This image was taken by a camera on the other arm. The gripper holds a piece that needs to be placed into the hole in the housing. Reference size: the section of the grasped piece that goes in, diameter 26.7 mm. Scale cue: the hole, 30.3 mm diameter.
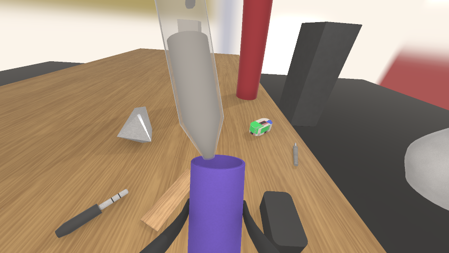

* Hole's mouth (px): (218, 160)
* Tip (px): (209, 157)
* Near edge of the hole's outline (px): (218, 168)
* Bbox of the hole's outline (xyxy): [193, 155, 242, 168]
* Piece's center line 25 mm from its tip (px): (202, 118)
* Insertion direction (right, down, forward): [-0.05, 1.00, 0.05]
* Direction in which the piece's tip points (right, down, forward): [0.16, 0.98, 0.15]
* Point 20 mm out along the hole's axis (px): (219, 128)
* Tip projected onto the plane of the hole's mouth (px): (209, 160)
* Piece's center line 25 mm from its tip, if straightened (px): (210, 118)
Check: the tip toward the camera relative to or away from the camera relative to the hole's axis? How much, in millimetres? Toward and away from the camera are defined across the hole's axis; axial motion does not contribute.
Can't tell exactly from this view: somewhere between 5.0 mm toward and 5.0 mm away. I'd look again from closer, or from another side.
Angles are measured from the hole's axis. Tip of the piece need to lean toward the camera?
Yes
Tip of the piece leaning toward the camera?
No
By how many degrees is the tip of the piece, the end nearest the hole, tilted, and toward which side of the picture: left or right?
12° to the right
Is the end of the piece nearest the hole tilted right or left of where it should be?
right
